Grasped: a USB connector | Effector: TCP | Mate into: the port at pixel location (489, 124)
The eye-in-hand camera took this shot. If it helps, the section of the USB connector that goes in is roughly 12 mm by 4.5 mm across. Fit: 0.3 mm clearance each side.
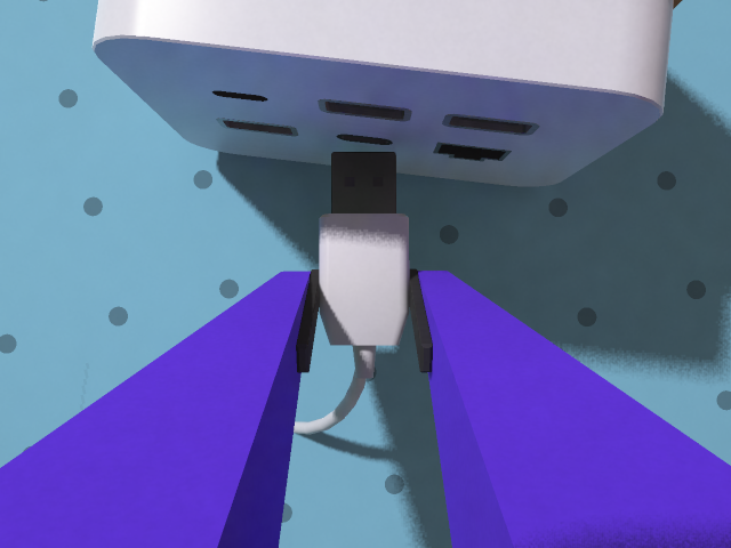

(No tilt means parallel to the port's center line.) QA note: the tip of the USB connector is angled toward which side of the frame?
Left

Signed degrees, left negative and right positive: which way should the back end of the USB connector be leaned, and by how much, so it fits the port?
-7°

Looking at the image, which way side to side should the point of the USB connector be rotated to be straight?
Right

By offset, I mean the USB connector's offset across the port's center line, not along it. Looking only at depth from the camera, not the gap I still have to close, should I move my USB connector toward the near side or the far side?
Toward the near side.

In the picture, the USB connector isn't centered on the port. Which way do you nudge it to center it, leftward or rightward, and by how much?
Rightward, 21.1 mm
